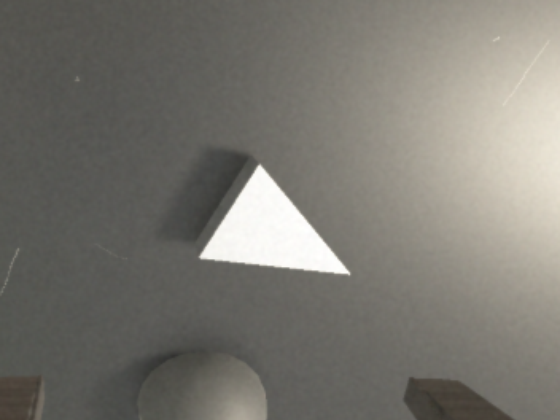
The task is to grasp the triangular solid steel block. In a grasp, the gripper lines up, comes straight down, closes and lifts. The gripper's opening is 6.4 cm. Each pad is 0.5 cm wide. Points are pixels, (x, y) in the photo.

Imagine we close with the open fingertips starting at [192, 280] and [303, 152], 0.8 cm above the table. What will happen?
It's held firmly, and lifts cleanly.
